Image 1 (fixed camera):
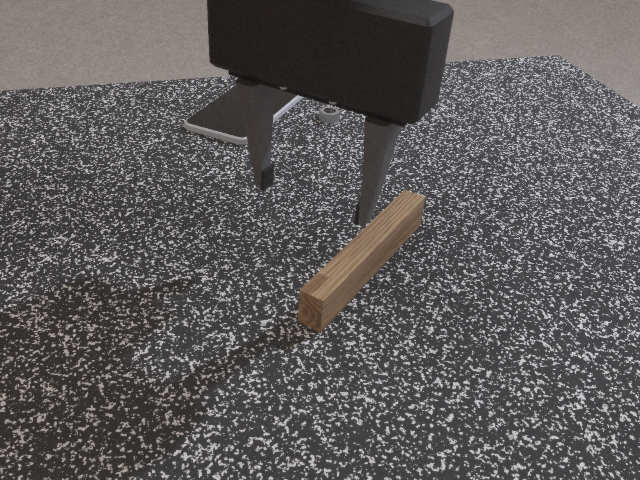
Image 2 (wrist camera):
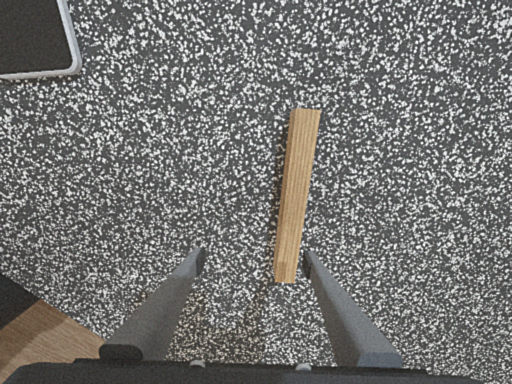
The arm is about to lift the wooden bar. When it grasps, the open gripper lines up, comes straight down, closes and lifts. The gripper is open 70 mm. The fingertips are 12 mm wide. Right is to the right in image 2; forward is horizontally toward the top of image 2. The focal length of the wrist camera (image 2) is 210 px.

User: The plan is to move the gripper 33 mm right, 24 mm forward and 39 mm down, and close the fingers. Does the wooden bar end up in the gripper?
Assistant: Yes

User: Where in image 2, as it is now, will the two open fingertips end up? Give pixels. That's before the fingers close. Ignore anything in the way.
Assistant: (252, 205) and (333, 207)

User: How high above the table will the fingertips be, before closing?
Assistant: 22 mm

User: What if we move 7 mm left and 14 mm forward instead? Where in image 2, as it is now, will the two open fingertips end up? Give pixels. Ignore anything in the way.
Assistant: (194, 236) and (294, 239)

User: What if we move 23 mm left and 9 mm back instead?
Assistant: (174, 265) and (269, 268)

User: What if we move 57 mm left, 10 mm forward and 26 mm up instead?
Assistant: (96, 263) and (215, 267)

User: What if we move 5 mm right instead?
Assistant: (212, 254) and (308, 257)
